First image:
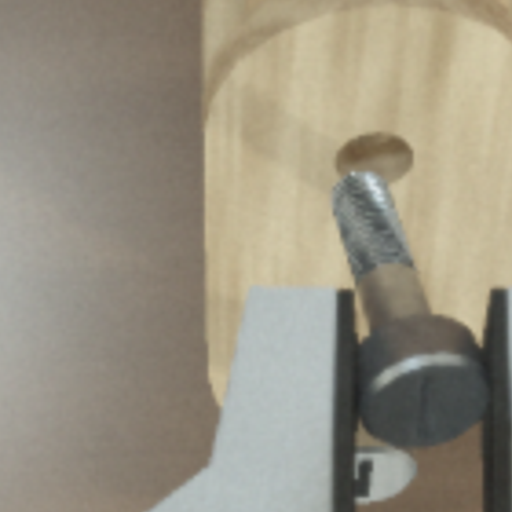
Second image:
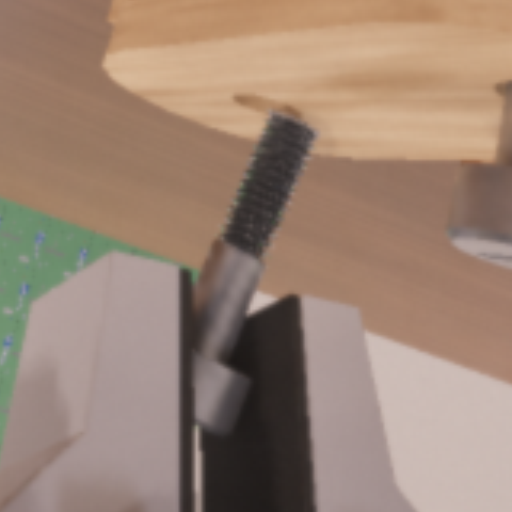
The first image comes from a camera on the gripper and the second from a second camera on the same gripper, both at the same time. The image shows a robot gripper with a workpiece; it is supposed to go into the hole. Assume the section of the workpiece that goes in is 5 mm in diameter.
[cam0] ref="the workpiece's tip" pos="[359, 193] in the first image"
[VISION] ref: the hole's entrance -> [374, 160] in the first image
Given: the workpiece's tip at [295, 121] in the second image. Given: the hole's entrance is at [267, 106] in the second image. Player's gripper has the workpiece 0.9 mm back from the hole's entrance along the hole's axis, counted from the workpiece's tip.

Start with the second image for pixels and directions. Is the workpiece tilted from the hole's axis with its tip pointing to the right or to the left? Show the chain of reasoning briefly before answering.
Tip at [295, 121]
20 mm back along its center line: [200, 348]
If it were straight, that would be at [238, 364]
The difference has a component of 41.8 px to the left
At about 12.59 px/mm, that's 41.8 / 12.59 = 3.3 mm
Its back end leans asin(3.3 / 20) = 9° that way, so its tip points to the right
Answer: Right
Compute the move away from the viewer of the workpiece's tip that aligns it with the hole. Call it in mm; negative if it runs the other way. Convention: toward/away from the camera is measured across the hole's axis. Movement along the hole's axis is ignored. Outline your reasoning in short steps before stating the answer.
The second image: tip at [295, 121], hole at [267, 106]
The first image: tip at [359, 193], hole at [374, 160]
Let g be the gap along the axis, d the offset away from the second image's camera, and s the offset to the right in the second image
s ≈ 2.6 mm
In the second image it looks 0.5 mm out along the axis: 0.97 g + 0.22 d = 0.5
In the first image it looks 2.5 mm out along the axis: 0.71 g - 0.62 d + 0.32 s = 2.5
Solving: g = 0.9 mm, d = -1.7 mm
Answer: +1.7
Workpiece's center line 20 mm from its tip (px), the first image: [412, 359]
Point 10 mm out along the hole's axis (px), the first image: [386, 252]
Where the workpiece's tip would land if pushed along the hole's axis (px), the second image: [297, 110]
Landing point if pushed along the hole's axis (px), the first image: [358, 185]
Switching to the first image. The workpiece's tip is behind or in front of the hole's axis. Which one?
Behind
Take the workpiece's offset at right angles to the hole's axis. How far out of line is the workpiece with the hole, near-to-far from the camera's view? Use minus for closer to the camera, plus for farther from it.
+2.7 mm
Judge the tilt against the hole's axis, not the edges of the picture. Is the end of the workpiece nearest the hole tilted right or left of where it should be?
left
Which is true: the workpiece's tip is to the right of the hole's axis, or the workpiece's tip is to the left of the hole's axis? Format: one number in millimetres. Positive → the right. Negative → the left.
-1.6
